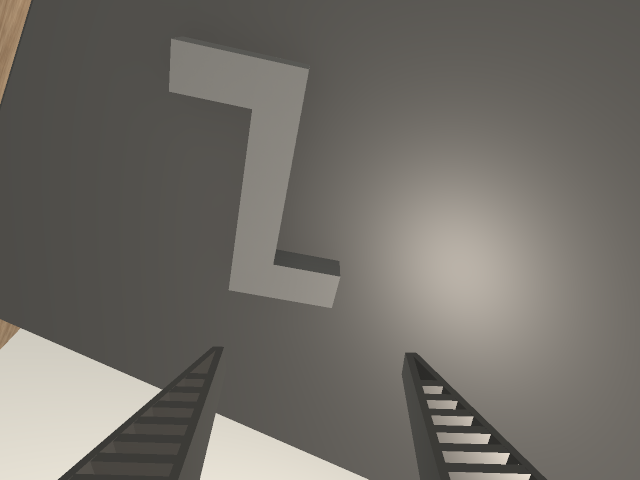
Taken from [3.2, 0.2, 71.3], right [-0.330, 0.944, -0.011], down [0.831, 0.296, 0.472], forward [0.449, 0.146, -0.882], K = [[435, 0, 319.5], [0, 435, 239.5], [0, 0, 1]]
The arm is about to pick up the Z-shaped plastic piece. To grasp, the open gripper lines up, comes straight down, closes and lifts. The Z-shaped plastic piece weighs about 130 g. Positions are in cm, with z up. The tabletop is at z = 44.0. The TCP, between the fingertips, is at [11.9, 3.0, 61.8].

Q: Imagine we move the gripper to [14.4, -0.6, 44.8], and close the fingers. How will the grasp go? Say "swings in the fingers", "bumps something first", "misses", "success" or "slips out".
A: success
